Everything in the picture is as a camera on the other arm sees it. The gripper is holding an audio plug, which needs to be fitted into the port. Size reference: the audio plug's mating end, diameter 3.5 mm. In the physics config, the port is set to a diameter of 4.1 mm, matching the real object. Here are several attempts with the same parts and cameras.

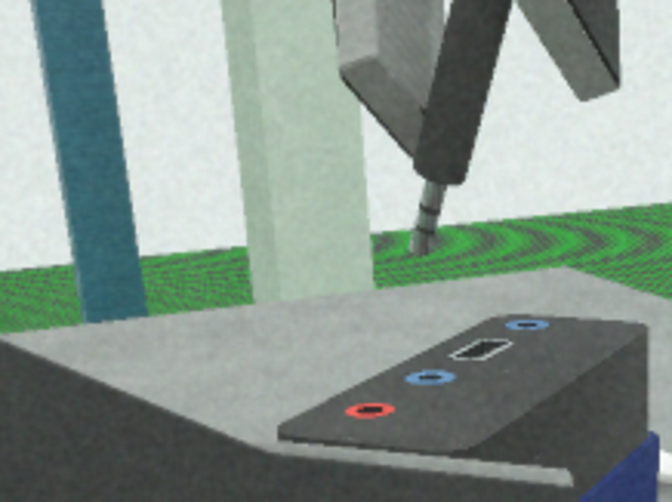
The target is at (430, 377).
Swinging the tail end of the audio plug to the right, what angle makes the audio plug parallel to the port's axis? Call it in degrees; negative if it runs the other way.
-16
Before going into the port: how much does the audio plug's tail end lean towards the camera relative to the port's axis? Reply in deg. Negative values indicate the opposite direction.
18
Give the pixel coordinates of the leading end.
(418, 253)
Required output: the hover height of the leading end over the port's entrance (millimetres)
19.8 mm

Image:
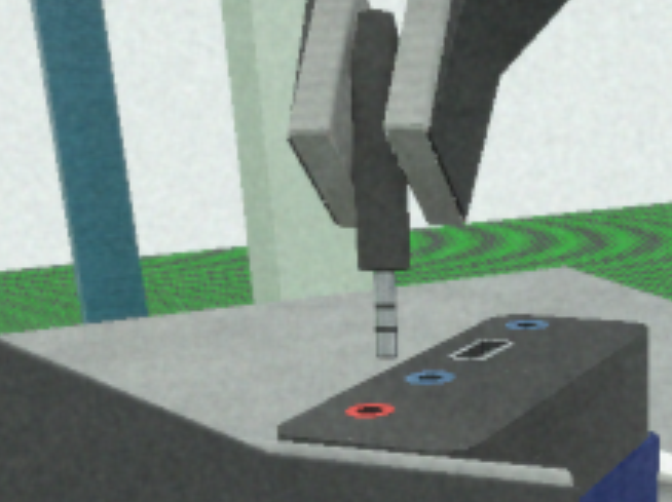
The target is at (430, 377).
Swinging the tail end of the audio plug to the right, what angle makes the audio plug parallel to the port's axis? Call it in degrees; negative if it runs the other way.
-2
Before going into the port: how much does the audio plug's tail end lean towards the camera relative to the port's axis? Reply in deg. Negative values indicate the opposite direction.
-13
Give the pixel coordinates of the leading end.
(387, 359)
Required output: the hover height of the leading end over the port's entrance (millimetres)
4.3 mm

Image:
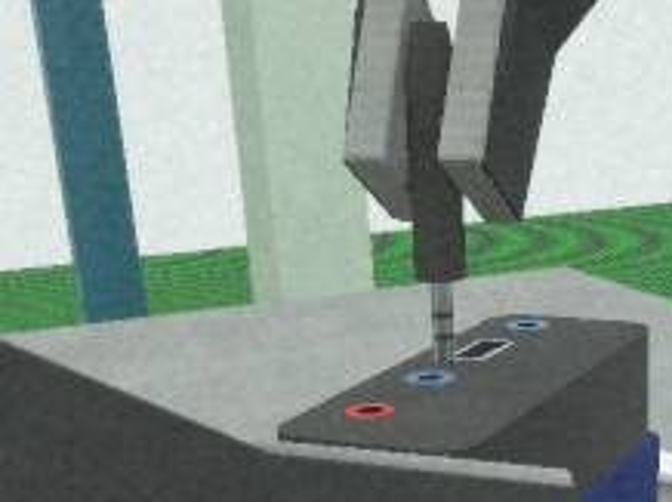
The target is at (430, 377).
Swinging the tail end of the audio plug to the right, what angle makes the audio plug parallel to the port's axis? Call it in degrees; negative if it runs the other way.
0
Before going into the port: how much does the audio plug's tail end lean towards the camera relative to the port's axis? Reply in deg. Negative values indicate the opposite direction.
-1
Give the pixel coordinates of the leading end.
(444, 363)
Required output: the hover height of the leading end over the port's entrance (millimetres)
1.7 mm

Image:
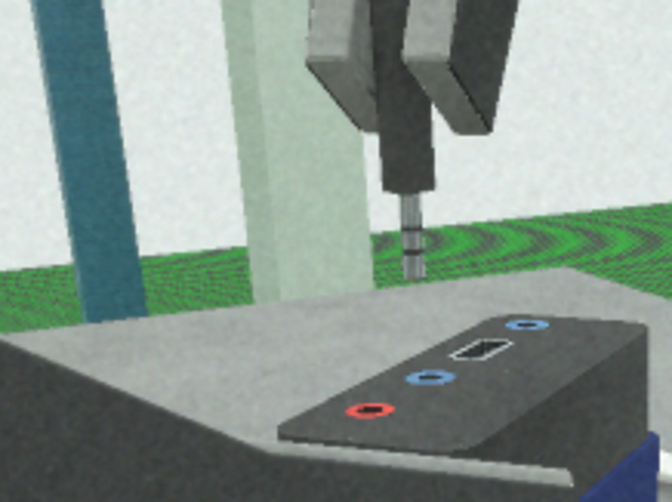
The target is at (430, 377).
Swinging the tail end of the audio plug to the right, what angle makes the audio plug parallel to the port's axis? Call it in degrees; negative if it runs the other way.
0
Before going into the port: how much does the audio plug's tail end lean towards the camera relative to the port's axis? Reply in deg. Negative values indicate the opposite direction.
0
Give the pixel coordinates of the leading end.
(414, 280)
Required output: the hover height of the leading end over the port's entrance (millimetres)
15.7 mm

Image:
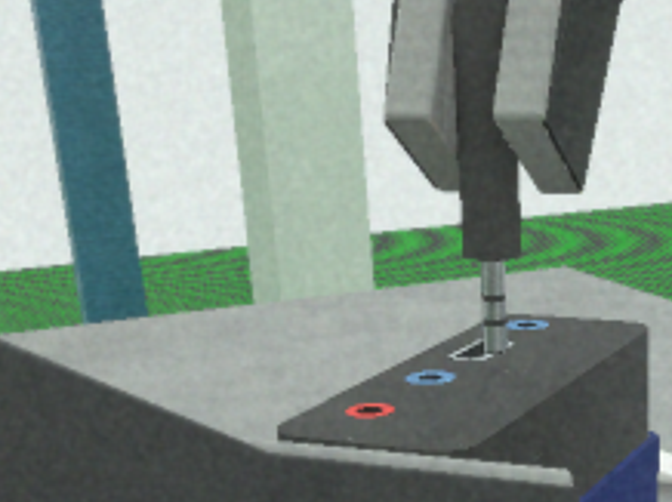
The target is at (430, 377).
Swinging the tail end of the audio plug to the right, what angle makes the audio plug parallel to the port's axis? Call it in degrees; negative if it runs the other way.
0
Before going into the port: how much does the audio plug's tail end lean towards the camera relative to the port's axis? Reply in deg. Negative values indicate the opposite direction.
0
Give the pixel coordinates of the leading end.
(495, 352)
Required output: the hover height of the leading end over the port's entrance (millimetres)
9.4 mm

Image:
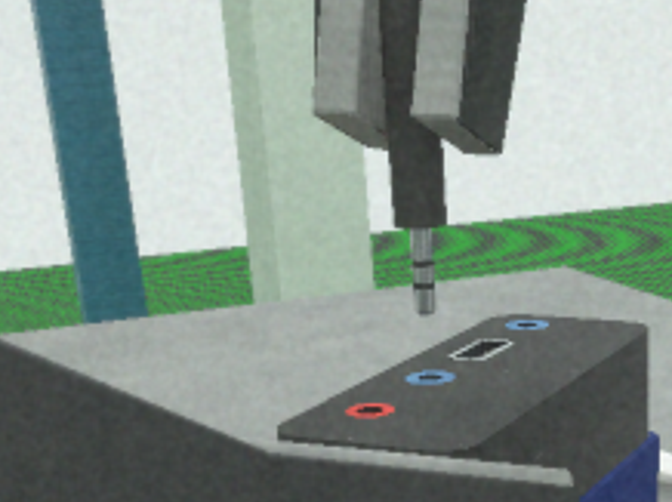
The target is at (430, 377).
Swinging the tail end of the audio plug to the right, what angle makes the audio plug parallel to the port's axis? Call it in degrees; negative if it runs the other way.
0
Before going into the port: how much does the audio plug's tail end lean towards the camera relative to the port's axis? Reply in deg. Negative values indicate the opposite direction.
0
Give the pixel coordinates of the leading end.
(425, 313)
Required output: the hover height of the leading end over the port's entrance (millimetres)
10.6 mm

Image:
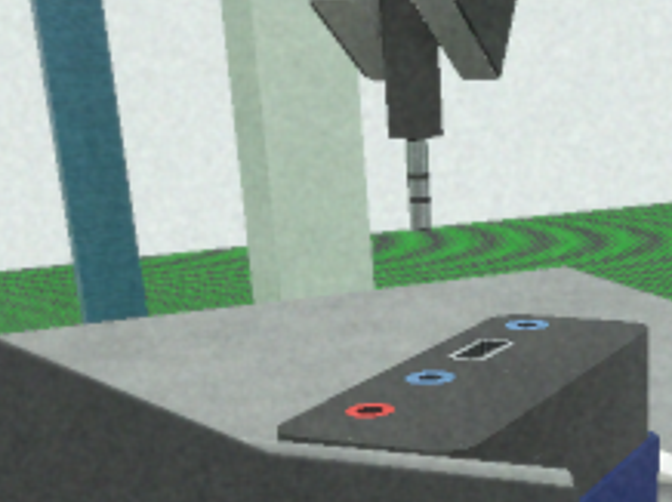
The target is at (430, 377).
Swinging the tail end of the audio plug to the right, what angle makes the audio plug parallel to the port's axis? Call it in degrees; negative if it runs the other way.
0
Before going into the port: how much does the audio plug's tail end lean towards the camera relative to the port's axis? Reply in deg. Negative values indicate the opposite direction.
0
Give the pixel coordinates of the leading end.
(421, 229)
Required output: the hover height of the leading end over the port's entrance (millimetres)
23.8 mm

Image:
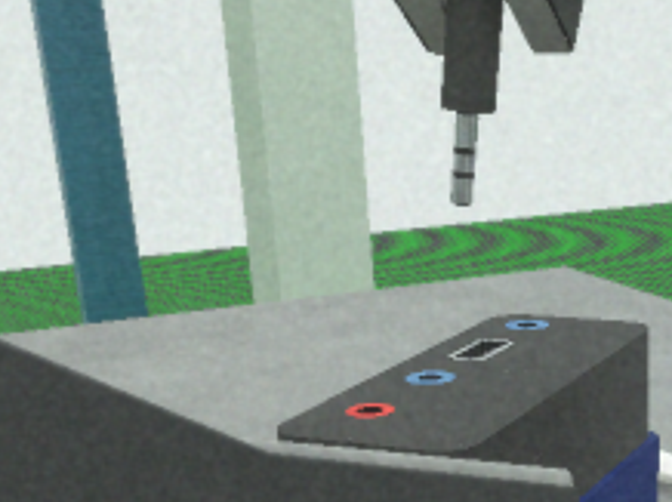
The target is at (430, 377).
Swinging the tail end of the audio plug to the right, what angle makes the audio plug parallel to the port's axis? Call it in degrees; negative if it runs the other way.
-7
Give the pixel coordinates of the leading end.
(461, 205)
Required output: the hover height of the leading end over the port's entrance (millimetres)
27.4 mm
